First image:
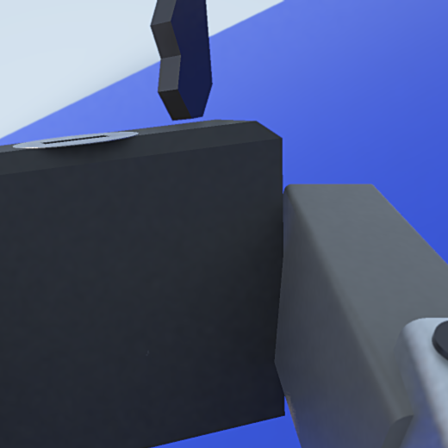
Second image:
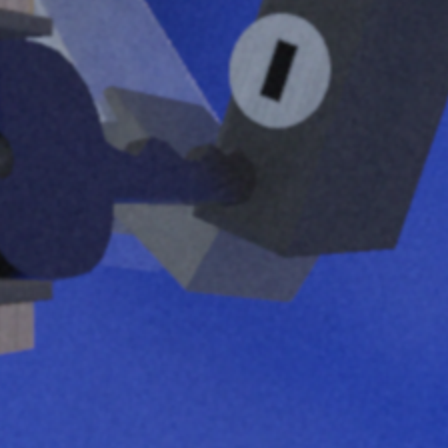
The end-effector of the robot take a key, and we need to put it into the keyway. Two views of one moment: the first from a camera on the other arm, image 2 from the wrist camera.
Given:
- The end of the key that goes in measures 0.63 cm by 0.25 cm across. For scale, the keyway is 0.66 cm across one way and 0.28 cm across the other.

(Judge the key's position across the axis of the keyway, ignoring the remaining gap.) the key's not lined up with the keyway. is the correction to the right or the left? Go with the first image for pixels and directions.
to the left

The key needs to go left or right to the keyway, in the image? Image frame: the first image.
Left

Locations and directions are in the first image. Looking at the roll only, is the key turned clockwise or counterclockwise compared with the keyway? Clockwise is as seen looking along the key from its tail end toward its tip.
Counterclockwise

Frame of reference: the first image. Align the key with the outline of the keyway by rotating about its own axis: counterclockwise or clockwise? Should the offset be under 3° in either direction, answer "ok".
Clockwise

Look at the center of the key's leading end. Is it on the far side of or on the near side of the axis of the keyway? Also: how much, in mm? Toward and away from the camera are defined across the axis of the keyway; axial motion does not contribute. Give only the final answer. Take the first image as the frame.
Far side, 4.2 mm

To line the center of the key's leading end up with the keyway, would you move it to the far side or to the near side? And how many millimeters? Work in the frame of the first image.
Near side, 4.2 mm

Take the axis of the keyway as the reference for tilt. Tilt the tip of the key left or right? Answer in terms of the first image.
Left

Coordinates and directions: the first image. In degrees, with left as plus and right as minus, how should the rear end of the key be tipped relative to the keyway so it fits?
-2°
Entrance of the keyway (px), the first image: [75, 139]
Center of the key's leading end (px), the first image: [187, 118]
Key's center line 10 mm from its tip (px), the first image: [178, 12]
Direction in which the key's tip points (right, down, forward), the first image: [0.13, 0.94, 0.30]
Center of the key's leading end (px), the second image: [245, 176]
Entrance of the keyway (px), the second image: [279, 70]
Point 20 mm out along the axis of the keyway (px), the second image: [182, 55]
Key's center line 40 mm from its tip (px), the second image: [30, 162]
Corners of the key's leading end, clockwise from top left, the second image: [234, 170], [254, 165], [257, 182], [237, 187]
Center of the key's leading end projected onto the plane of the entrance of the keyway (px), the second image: [248, 176]
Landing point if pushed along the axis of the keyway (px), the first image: [187, 125]
